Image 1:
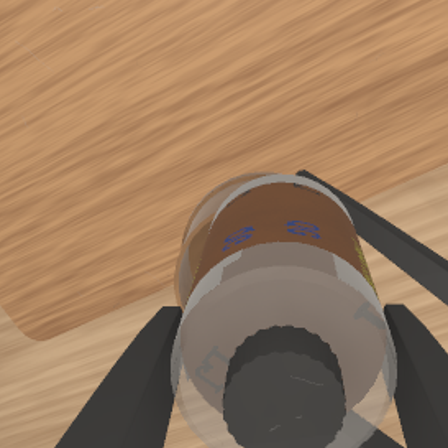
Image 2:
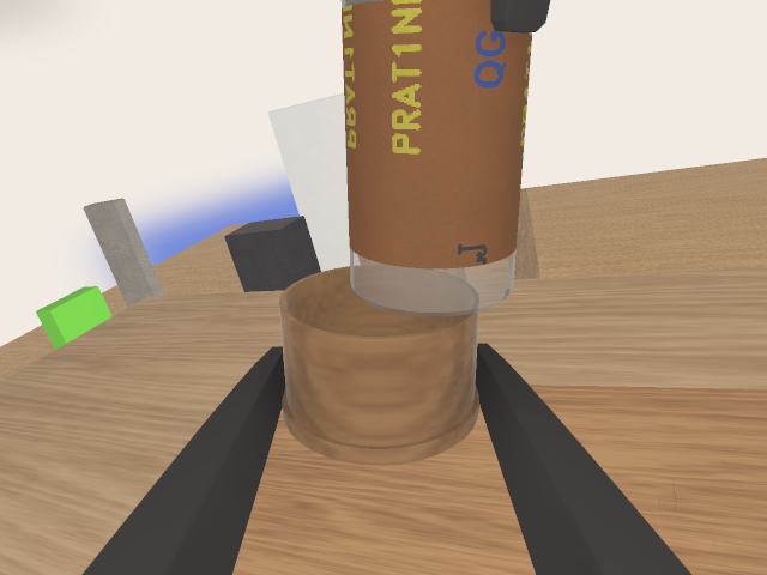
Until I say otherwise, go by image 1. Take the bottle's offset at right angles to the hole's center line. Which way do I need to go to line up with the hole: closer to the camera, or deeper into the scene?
Deeper into the scene.
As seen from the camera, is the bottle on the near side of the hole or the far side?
near
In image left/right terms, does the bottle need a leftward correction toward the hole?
Yes
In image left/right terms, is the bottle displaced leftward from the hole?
No
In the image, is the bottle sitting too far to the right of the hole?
Yes
